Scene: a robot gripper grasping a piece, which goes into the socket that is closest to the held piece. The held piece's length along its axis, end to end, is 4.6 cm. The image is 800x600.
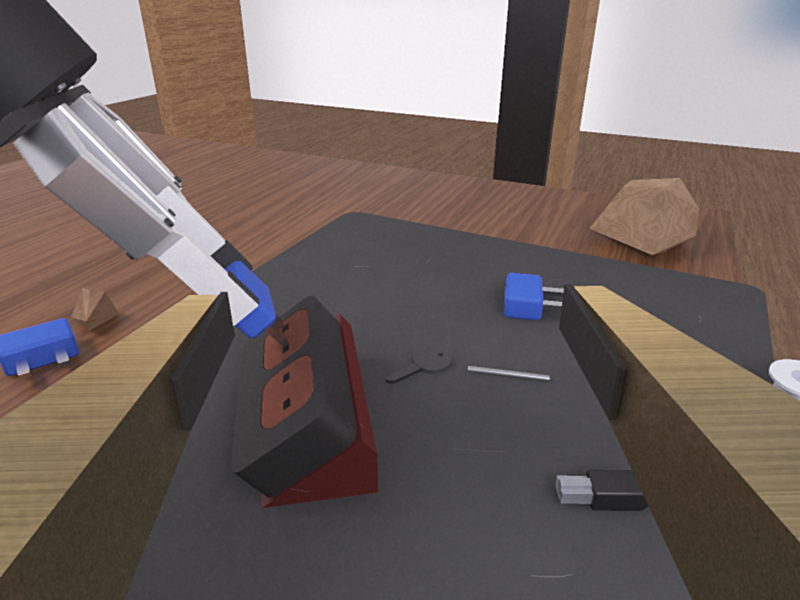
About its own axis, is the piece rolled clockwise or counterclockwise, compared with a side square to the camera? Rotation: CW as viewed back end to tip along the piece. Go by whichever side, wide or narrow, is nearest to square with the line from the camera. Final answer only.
clockwise

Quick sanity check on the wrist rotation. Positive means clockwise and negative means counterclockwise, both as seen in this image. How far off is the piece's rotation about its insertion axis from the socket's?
-8°

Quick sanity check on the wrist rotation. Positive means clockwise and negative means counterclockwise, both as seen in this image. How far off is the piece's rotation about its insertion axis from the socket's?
-8°

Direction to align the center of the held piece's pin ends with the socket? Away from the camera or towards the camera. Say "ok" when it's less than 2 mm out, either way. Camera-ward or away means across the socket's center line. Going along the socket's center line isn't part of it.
ok
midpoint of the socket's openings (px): (285, 337)
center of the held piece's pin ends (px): (283, 333)
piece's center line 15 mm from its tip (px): (265, 317)
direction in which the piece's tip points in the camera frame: [0.57, 0.64, 0.51]
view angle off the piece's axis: 65°
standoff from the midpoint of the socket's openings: 2.9 mm
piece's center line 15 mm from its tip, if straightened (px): (266, 317)
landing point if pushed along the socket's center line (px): (286, 337)
